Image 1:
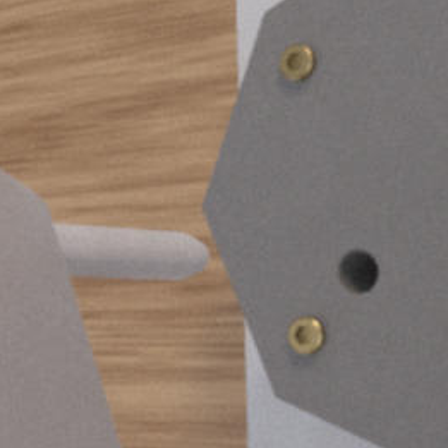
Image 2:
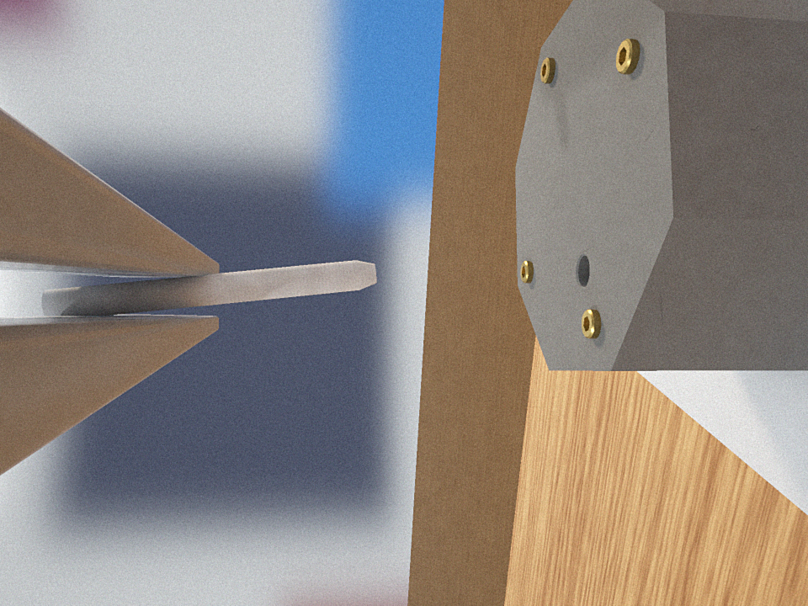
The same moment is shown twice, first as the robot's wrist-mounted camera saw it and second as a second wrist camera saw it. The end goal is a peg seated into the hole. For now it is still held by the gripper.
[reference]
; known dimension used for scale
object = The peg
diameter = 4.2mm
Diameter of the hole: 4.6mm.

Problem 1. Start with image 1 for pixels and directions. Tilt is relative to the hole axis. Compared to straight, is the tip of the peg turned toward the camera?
Yes
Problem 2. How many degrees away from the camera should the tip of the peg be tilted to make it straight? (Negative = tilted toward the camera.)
6°
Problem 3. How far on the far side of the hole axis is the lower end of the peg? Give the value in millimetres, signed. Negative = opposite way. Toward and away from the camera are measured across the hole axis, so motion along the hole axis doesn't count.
1
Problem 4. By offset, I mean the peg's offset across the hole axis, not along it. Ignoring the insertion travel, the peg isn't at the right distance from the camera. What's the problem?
It's too far from the camera.
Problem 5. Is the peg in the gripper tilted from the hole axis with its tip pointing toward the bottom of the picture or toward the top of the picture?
Up
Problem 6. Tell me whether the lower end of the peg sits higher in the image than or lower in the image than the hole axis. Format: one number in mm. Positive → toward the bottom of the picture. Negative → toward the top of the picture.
0
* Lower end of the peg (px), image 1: (196, 256)
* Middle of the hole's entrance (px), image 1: (357, 272)
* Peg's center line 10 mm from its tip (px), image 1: (122, 253)
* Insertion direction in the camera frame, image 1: [0.63, 0.11, 0.77]
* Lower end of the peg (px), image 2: (375, 273)
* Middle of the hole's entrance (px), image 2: (582, 271)
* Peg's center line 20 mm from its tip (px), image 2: (232, 287)
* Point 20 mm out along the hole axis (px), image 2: (449, 269)
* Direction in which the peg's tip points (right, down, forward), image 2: [0.99, -0.10, 0.12]
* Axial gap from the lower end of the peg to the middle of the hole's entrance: 31 mm
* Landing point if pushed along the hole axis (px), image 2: (582, 276)
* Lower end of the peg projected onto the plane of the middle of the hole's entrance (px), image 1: (350, 275)
